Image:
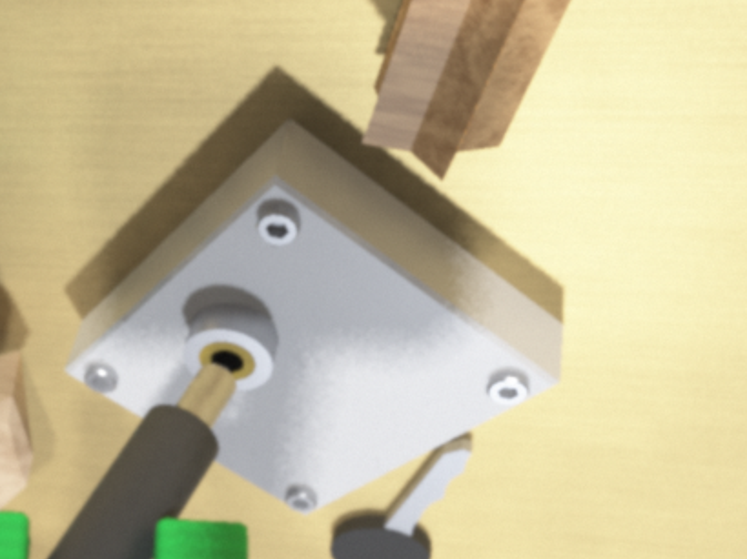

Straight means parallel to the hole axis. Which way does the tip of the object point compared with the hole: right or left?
Right
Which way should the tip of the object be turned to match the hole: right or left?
Left
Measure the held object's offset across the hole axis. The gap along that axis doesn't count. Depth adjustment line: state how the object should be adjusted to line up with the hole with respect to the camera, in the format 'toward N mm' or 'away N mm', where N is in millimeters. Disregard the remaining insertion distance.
away 29.5 mm
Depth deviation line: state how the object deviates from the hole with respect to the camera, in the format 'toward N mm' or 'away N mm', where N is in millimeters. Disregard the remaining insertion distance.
toward 29.5 mm
